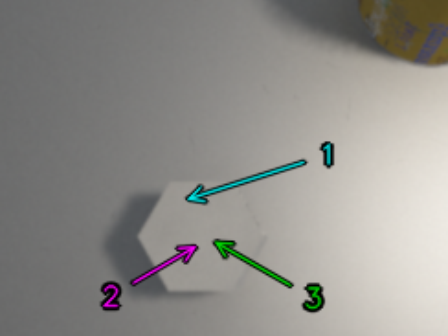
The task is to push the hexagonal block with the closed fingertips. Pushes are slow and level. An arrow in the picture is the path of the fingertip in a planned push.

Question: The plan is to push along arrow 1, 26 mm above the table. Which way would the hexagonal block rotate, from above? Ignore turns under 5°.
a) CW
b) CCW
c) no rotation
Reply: b
